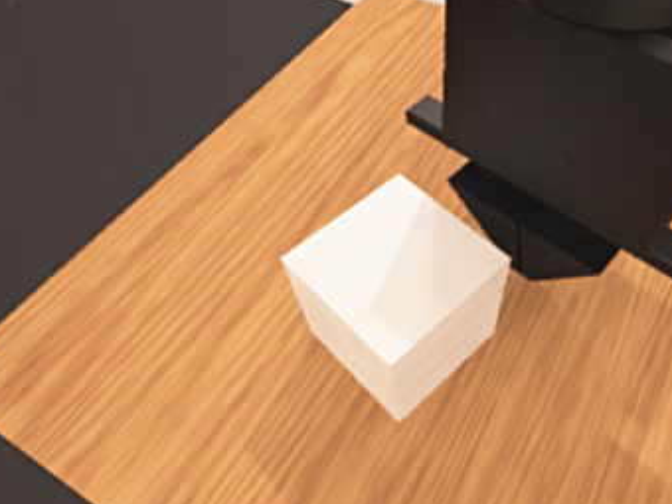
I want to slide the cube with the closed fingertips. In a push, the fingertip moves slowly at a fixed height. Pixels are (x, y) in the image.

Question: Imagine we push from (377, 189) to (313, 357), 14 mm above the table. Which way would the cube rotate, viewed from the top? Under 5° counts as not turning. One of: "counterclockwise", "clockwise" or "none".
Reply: counterclockwise
